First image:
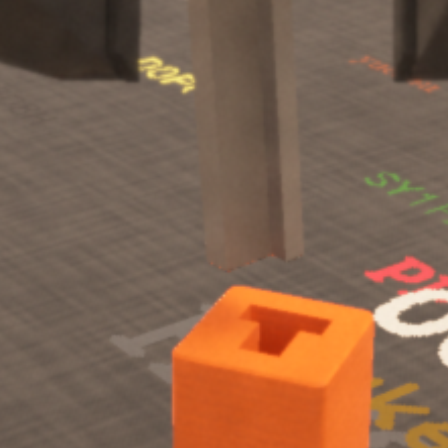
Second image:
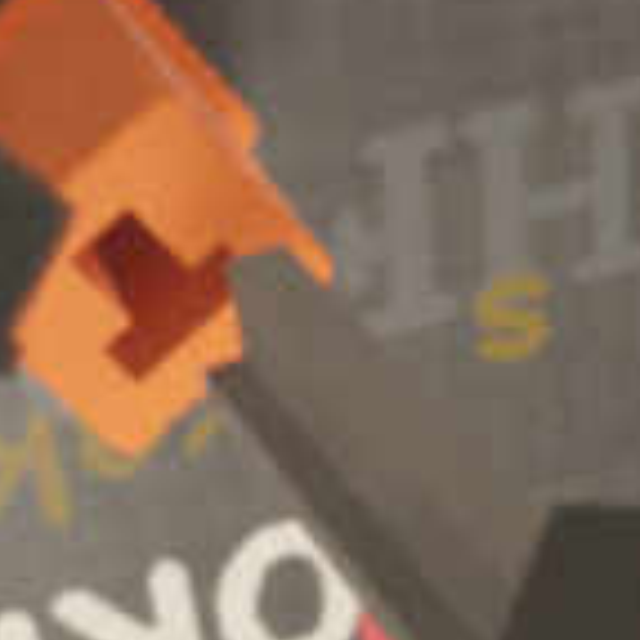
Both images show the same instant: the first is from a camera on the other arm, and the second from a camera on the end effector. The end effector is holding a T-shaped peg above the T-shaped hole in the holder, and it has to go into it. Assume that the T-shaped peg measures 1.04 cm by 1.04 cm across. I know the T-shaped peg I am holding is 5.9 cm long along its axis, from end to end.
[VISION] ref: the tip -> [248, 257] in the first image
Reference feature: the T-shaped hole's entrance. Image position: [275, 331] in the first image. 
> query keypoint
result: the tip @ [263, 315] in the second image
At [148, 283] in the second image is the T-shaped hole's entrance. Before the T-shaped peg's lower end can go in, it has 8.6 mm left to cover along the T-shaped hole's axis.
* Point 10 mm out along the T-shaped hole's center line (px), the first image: [276, 263]
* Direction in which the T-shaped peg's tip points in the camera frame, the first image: [0.04, 0.92, 0.39]
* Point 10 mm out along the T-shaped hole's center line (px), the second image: [186, 349]
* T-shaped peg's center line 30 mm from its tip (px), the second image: [455, 535]
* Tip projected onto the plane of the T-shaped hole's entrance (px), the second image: [227, 261]
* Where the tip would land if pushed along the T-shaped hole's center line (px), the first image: [247, 314]

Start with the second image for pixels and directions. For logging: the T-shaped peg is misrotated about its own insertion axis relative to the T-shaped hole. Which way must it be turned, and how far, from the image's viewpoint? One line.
counterclockwise 30 degrees

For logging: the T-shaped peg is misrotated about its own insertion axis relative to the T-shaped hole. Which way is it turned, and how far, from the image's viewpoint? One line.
clockwise 30 degrees

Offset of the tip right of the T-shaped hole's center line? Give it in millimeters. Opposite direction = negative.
6

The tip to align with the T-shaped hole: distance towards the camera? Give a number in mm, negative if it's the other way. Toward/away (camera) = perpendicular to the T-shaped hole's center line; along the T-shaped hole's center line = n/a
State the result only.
2

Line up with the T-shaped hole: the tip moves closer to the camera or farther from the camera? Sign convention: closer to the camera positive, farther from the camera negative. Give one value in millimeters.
2

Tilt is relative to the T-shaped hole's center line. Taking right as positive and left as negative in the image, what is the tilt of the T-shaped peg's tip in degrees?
-4°

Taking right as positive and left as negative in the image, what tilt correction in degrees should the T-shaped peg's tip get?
4°

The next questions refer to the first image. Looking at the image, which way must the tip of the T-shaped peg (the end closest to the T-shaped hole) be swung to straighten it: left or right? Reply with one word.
left

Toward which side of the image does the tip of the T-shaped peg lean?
Right
